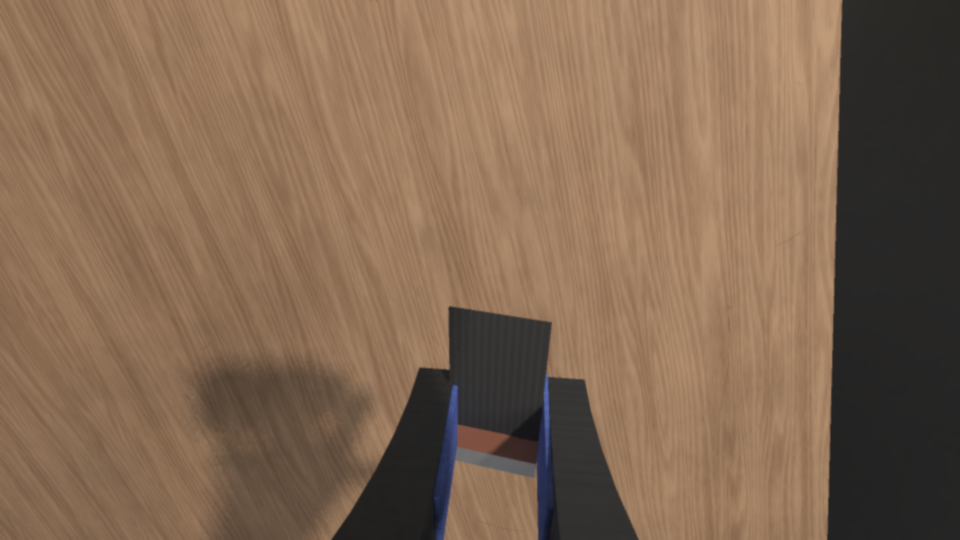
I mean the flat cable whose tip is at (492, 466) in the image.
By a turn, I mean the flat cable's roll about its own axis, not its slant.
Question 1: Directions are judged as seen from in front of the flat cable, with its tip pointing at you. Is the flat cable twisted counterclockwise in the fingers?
Yes

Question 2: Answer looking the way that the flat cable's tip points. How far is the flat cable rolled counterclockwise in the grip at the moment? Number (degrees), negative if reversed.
-9

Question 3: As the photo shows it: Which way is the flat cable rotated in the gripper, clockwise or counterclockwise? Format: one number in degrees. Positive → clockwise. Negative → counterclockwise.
+9
